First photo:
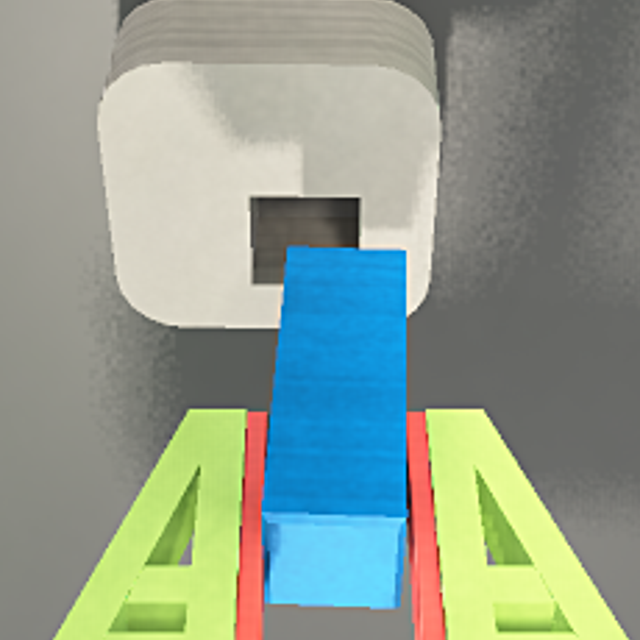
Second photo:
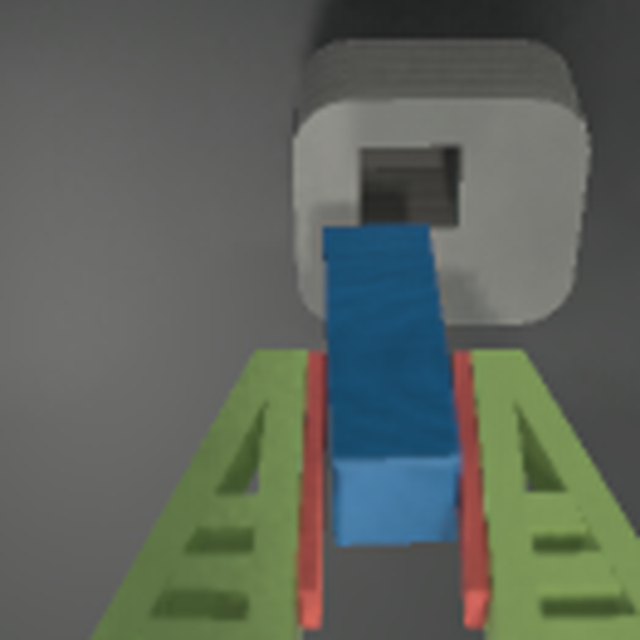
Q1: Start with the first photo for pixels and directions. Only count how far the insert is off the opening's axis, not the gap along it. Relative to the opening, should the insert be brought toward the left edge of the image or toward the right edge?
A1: It should be brought toward the left edge.

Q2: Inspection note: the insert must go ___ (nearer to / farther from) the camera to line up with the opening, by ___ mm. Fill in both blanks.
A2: Farther from, 2.0 mm

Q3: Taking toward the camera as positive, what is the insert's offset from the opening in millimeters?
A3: 2.0 mm

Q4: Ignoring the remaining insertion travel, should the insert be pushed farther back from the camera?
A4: Yes.

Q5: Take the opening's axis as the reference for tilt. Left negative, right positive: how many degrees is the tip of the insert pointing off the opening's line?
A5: 2°

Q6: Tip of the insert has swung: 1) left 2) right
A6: 2
